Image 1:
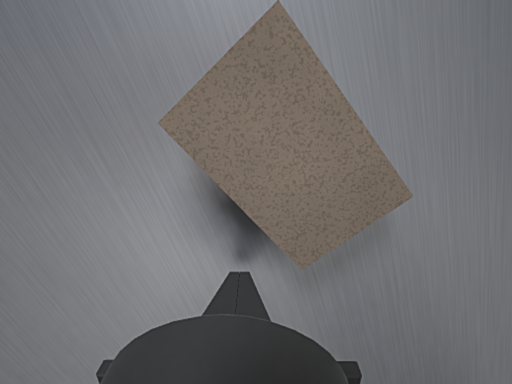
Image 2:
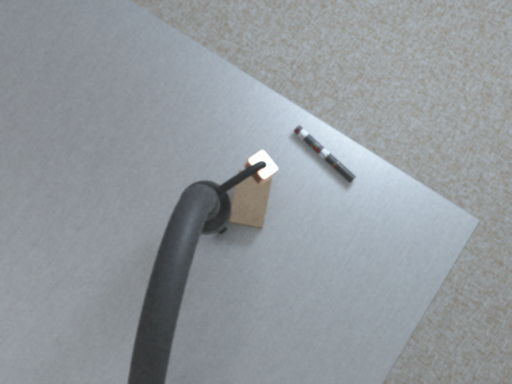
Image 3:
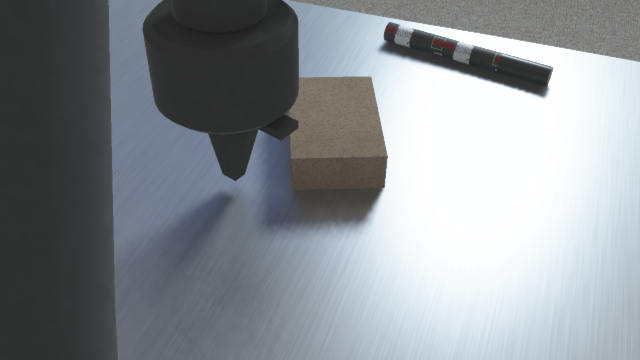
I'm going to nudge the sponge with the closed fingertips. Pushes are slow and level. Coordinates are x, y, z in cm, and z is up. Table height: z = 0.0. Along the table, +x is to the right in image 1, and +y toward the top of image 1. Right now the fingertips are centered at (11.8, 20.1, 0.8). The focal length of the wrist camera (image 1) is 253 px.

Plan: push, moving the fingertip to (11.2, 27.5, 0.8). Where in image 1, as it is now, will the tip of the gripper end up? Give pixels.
(223, 153)

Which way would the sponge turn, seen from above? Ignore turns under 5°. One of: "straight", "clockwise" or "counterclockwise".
clockwise

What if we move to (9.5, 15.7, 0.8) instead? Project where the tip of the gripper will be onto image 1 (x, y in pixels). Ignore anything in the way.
(206, 330)

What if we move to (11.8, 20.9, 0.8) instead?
(239, 265)

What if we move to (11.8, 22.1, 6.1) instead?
(228, 332)

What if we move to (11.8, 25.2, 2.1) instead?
(235, 207)
